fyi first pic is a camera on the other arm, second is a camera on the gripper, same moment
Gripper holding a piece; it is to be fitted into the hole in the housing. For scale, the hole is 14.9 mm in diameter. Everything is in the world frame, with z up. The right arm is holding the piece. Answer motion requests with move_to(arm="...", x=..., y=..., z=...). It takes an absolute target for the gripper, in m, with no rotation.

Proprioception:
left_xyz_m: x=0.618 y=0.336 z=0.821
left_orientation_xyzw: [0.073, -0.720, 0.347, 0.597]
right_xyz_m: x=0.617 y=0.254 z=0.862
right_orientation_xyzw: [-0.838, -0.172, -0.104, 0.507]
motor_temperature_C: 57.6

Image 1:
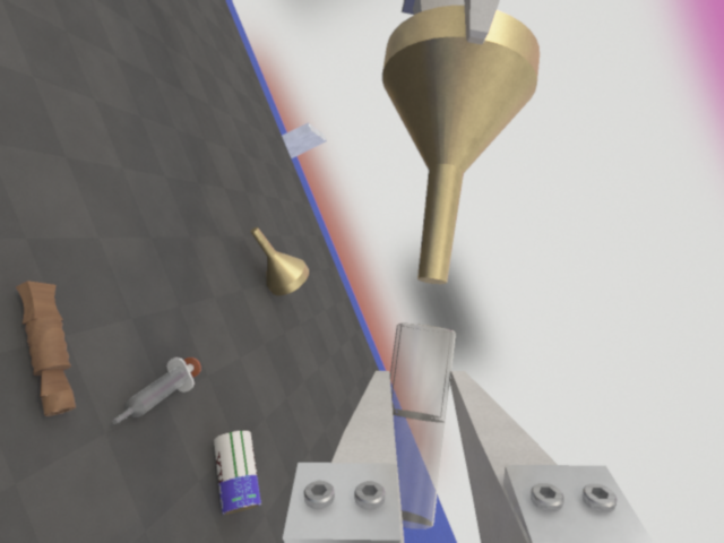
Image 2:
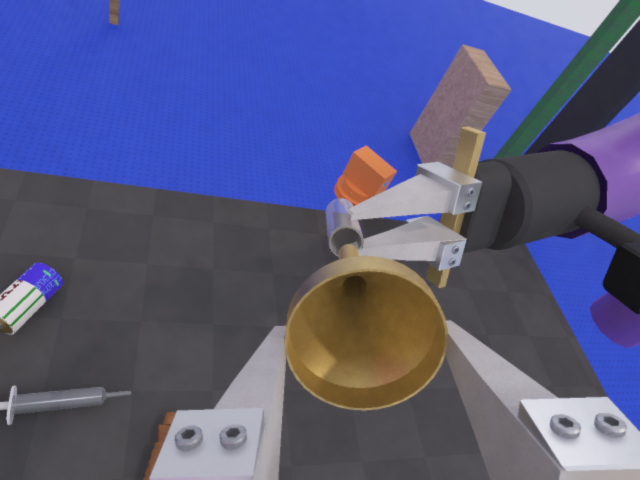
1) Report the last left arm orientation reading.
[0.073, -0.720, 0.347, 0.597]
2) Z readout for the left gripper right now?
0.821
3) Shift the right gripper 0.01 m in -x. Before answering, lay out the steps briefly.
Now at x=0.617 y=0.254 z=0.862
Move by x=-0.010 y=0.000 z=0.000
x: 0.617 - 0.010 = 0.607
y: 0.254 + 0.000 = 0.254
z: 0.862 + 0.000 = 0.862
Answer: move_to(arm="right", x=0.607, y=0.254, z=0.862)
